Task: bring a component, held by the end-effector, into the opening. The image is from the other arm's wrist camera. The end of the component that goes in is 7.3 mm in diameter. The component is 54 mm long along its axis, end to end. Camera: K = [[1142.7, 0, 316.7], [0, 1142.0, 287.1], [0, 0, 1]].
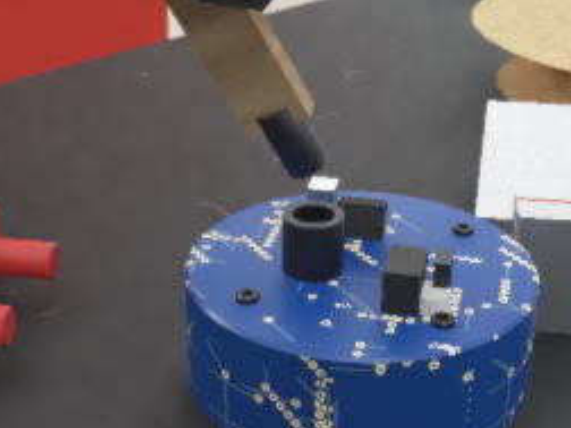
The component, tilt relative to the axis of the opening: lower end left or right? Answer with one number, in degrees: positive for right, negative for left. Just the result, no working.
28
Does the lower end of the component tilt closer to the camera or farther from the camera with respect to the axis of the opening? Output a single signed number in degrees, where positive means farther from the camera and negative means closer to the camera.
10
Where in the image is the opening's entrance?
(313,214)
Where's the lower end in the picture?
(308,165)
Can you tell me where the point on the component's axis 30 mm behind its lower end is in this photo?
(220,16)
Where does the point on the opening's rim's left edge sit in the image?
(292,213)
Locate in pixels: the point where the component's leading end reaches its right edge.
(328,157)
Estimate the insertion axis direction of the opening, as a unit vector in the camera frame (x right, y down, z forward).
[-0.02, 0.87, 0.49]
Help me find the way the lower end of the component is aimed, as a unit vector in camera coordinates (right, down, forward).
[0.44, 0.69, 0.57]
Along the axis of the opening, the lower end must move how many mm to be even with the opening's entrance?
10.6 mm
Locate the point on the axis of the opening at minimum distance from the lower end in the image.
(314,157)
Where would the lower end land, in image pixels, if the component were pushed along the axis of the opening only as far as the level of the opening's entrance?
(307,222)
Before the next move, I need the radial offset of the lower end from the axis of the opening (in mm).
3.4 mm
